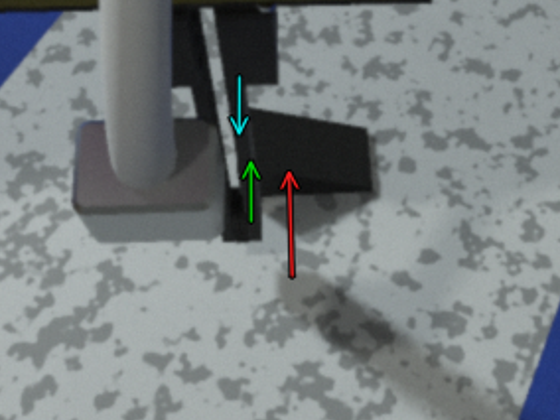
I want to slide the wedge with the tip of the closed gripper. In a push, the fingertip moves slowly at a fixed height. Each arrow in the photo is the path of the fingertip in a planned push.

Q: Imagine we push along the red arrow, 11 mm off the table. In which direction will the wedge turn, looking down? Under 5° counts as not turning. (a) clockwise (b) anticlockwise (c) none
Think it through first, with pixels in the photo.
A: The push goes from (292, 276) to (289, 172).
In the photo, it goes mostly up.
The center of mass is at (288, 154). Projected to the push's height, it's at (288, 149).
The push's line passes through the center of mass.
Pushing up, through the center of mass, slides it with almost no turn.
Answer: c
